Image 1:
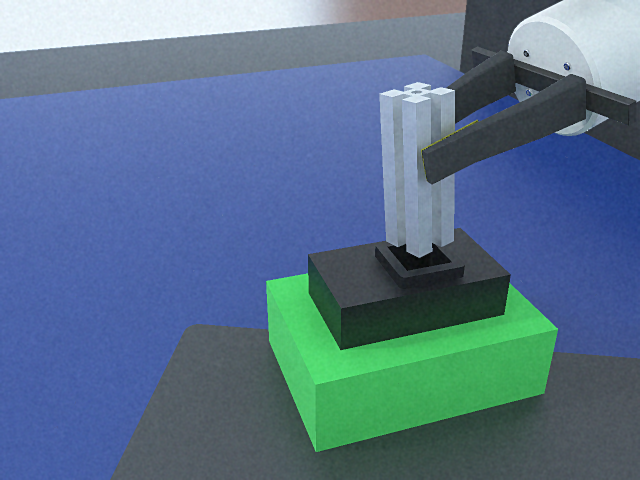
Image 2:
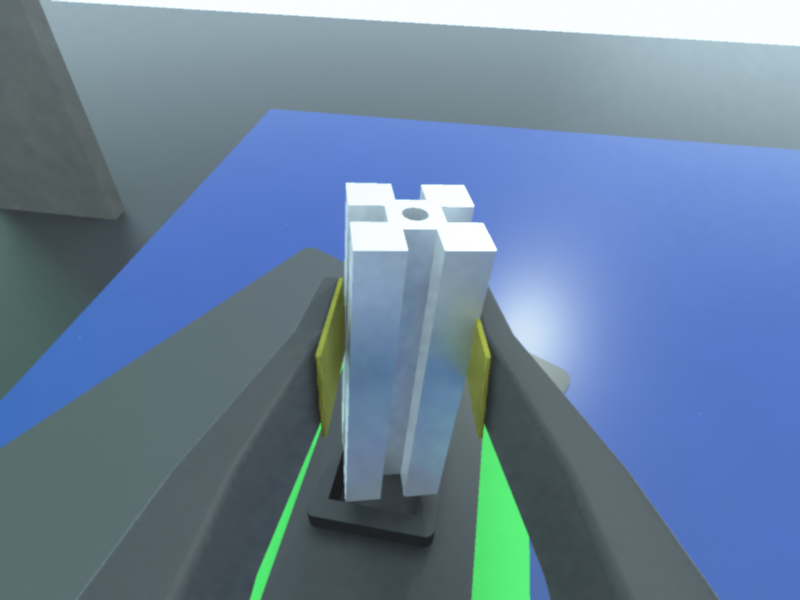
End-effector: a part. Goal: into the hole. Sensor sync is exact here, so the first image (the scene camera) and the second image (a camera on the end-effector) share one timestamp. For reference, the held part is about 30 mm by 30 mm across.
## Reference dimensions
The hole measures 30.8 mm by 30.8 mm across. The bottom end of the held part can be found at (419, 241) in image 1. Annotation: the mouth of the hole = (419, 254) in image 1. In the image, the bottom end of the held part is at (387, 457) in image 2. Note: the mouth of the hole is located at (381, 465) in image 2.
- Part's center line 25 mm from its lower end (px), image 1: (419, 205)
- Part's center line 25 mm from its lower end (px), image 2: (392, 411)
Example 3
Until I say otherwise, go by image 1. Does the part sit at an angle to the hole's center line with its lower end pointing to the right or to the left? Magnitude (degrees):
5° right
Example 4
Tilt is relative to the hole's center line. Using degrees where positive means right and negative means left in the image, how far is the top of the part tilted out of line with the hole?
-5°
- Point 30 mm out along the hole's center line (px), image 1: (422, 212)
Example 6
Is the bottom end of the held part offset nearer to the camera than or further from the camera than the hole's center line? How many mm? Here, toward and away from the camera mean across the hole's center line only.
2 mm further
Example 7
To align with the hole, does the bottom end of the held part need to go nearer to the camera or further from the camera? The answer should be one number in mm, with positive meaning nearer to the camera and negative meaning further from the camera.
2
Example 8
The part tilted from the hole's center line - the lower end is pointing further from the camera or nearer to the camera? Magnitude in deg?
1° nearer
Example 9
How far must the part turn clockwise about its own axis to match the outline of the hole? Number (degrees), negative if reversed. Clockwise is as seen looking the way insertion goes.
18
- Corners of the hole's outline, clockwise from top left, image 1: (387, 246), (429, 239), (452, 262), (407, 270)
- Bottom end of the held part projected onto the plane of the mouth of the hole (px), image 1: (418, 252)
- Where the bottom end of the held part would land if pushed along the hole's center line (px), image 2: (387, 469)
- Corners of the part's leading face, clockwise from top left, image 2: (341, 424), (422, 419), (437, 493), (345, 501)
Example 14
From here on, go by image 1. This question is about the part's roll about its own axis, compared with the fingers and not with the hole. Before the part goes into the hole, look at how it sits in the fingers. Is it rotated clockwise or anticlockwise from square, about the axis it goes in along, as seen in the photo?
It's rotated anticlockwise from square.
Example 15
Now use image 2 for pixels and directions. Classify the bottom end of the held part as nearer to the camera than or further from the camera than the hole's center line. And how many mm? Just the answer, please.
1 mm nearer
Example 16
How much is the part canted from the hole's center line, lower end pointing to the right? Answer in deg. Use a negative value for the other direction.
-4
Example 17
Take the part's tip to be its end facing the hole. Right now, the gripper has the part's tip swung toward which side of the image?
Left
